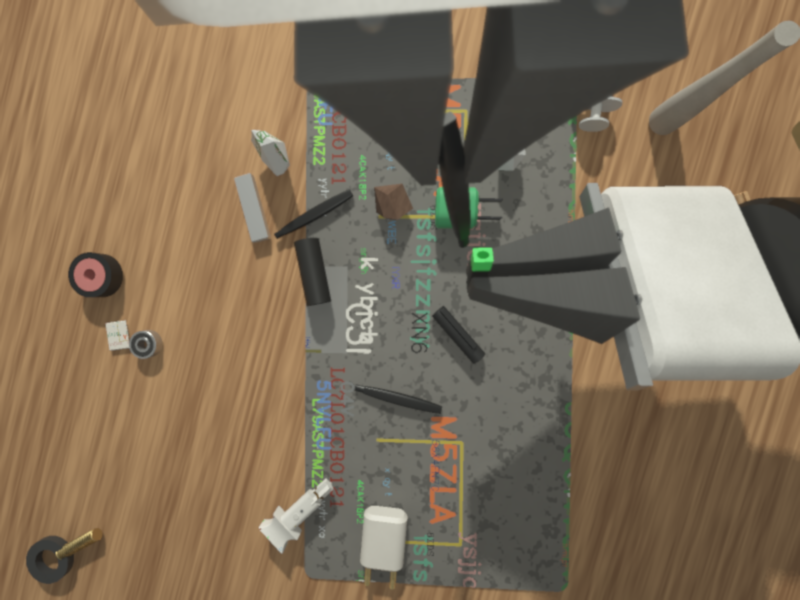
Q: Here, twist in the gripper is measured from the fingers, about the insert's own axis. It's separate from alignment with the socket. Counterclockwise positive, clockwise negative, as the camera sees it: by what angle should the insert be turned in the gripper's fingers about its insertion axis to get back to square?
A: -28.4°
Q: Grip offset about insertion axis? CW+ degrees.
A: -28.4°
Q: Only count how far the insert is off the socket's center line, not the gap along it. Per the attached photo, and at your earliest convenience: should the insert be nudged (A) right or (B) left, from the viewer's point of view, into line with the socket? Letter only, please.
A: A
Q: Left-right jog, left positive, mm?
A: -9.1 mm
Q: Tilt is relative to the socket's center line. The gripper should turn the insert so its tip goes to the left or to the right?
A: So the tip goes to the left.
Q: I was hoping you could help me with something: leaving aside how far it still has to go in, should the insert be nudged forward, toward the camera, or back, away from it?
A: forward
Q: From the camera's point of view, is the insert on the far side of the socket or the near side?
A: The far side
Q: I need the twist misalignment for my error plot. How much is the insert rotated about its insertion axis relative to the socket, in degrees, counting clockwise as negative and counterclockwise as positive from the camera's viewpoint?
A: 28.4°
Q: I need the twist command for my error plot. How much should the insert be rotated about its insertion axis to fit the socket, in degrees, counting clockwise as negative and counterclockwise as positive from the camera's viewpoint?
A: -28.4°
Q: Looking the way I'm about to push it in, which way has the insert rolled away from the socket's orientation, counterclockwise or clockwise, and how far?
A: Counterclockwise, 28.4°.
